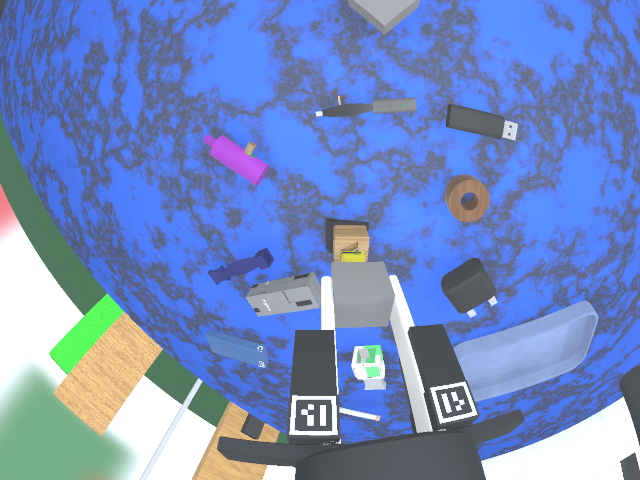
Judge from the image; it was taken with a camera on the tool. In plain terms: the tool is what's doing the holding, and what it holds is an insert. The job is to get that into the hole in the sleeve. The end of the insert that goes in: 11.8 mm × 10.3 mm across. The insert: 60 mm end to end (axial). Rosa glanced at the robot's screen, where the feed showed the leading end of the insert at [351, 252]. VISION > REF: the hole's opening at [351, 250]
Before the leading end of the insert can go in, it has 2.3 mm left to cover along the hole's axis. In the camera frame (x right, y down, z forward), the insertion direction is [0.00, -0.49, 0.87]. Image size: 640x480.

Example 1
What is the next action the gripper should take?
It's lined up and straight, so slide it straight in.
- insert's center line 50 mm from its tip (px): [360, 299]
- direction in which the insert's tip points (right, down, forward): [0.00, -0.49, 0.87]
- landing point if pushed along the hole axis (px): [351, 250]
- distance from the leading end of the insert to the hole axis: 0 mm
